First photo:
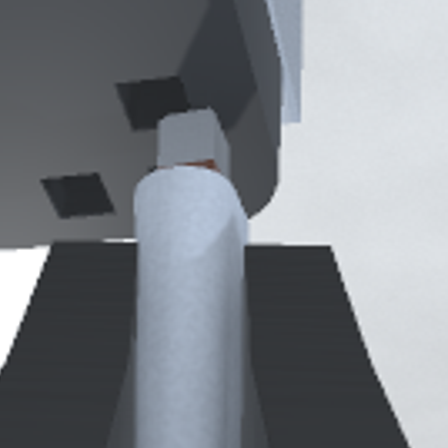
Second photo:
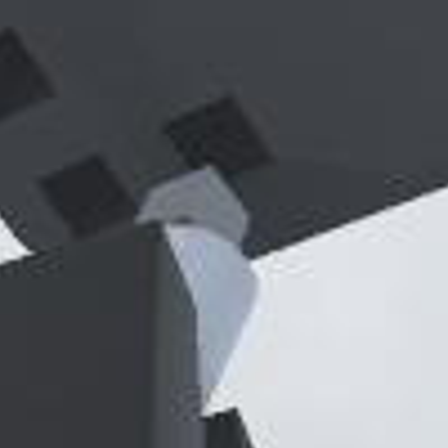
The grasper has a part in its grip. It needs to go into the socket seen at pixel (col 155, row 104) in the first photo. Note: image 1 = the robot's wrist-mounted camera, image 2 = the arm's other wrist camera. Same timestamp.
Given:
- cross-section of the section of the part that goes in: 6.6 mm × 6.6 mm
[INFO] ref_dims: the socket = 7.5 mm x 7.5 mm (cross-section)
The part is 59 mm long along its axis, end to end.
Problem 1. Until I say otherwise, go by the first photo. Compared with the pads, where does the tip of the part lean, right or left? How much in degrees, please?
0 deg
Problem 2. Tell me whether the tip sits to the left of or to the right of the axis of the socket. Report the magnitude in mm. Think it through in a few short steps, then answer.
Tip at [194, 125], socket at [155, 104]
Gap along the axis ≈ 0.6 mm
Pushed straight in, it lands at [195, 122]
Its miss has a component of 41.4 px right
Scale that way ≈ 8.5 px/mm
Offset = 41.4 / 8.5 = 4.9 mm
Final answer: Right, 4.9 mm
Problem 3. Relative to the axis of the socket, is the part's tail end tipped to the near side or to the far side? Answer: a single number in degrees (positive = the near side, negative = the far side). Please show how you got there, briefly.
If it were straight, the part would be seen about 45° from end-on
It's seen about 50° from end-on
Its tail end leans 50 - 45 = 5° to the far side, so its tip points to the near side
Final answer: -5
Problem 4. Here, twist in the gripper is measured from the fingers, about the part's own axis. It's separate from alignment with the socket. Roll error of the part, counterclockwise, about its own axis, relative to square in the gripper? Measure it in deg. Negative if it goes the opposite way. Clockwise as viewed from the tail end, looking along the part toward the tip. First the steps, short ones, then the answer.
Across its tip, its midline runs from [173, 129] to [216, 122]
Square in the fingers, that would run from [172, 125] to [217, 126]
So it's rolled about 17° counterclockwise
Final answer: +17
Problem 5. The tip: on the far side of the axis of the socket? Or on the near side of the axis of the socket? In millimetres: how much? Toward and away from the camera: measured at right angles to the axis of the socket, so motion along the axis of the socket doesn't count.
Far side, 2.0 mm
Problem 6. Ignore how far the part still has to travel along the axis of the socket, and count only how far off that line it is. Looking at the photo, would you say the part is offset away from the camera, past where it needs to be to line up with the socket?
Yes
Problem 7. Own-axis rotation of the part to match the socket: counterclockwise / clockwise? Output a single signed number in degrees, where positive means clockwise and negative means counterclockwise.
+2
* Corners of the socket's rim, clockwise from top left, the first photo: [116, 85], [178, 77], [194, 123], [134, 130]
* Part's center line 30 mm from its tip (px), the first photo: [190, 351]
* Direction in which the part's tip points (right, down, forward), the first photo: [0.01, -0.80, 0.60]
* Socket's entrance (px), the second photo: [217, 145]
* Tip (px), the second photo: [204, 195]
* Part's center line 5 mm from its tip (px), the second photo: [189, 230]
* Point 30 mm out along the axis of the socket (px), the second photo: [140, 361]
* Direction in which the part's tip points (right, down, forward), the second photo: [0.30, -0.63, 0.72]
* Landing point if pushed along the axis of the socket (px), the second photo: [205, 192]
